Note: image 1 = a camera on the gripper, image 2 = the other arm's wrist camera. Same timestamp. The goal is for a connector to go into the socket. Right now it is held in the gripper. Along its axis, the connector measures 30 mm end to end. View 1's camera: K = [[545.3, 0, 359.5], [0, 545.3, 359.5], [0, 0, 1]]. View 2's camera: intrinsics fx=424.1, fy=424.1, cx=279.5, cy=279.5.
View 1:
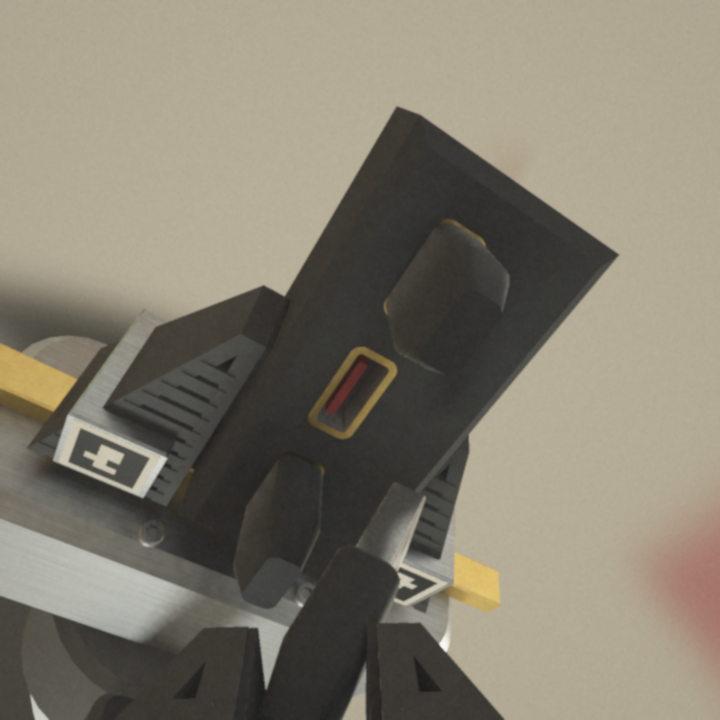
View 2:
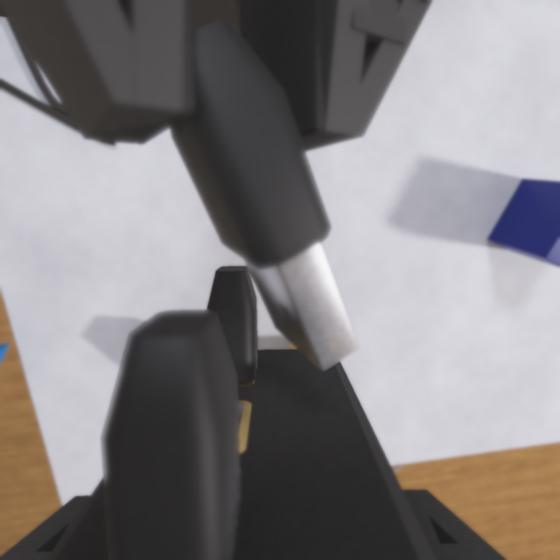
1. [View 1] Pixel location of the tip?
[400, 518]
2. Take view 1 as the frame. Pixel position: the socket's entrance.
[351, 394]
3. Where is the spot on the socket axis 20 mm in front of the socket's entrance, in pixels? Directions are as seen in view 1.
[354, 486]
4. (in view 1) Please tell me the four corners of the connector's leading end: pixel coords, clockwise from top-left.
[394, 479], [427, 495], [406, 554], [376, 539]
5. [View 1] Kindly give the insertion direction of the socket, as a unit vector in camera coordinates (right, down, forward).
[-0.03, -0.45, 0.89]
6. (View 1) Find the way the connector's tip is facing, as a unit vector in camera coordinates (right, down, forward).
[0.42, -0.45, 0.78]
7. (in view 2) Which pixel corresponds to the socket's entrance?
[220, 424]
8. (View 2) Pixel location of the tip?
[313, 338]
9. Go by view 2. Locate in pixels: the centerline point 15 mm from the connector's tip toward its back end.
[260, 211]
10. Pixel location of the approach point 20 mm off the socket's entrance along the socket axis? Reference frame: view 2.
[215, 267]
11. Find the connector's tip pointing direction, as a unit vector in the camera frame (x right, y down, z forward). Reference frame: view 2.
[0.36, 0.84, 0.39]
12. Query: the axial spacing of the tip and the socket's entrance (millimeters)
12.8
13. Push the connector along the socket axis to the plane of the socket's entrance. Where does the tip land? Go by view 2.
[313, 450]
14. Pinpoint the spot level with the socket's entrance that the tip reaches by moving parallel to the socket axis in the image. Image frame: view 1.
[392, 458]
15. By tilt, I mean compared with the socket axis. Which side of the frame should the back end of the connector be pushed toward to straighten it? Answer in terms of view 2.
Right
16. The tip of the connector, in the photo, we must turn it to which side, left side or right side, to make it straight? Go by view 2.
left
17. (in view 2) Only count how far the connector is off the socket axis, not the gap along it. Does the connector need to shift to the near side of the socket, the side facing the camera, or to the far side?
far
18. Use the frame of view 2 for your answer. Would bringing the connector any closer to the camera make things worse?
Yes
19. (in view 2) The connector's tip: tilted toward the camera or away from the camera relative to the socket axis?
away
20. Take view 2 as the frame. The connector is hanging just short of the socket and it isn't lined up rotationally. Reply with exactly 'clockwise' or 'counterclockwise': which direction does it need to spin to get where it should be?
clockwise
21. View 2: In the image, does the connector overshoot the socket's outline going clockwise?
No.
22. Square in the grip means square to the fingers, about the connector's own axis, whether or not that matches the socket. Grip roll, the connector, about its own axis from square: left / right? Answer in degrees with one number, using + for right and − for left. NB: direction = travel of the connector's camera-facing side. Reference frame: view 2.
-10.6
